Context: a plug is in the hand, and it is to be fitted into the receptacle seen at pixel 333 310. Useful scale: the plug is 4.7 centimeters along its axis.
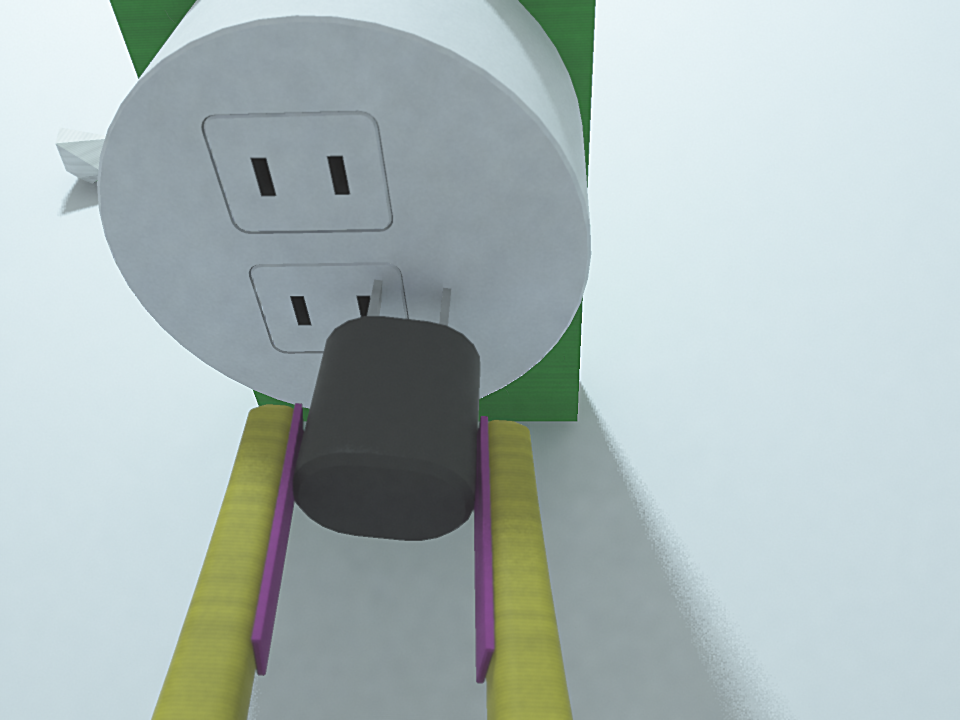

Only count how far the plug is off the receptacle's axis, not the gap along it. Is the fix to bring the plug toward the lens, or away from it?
Away from the lens, 8 mm.
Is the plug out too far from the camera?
No
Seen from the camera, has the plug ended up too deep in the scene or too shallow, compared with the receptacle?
Too shallow
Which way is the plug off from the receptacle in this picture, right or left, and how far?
Right, 14 mm
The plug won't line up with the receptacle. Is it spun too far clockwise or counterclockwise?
It's spun 10° too far clockwise.
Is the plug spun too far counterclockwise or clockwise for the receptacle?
Clockwise
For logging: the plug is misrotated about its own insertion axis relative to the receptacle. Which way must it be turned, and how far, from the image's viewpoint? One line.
counterclockwise 10 degrees
